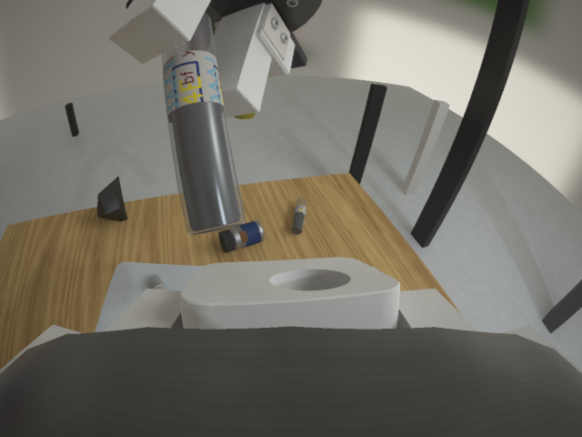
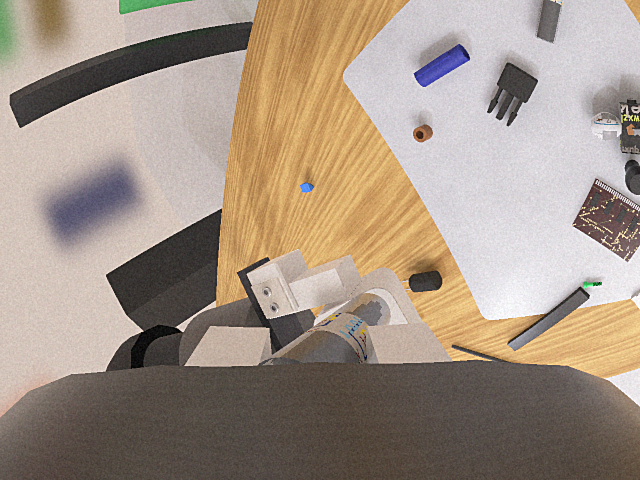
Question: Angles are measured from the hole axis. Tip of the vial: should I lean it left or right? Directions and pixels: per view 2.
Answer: Left.

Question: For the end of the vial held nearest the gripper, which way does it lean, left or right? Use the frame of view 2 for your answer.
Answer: left

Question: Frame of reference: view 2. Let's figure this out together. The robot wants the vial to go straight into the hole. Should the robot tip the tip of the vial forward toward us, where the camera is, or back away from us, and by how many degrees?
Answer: Forward toward us, 8 degrees.

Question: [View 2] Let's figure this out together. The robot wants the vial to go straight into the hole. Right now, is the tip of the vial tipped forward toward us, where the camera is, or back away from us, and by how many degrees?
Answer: Back away from us, 8 degrees.

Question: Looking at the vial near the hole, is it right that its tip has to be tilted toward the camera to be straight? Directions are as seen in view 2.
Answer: Yes

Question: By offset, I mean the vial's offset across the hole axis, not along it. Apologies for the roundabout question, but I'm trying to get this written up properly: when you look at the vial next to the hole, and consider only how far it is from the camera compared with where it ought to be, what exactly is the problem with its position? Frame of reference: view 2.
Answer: It's too close to the camera

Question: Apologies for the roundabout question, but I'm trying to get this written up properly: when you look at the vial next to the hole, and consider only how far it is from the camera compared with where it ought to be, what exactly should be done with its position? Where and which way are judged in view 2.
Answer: Move it farther from the camera

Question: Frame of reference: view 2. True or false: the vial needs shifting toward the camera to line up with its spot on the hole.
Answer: False
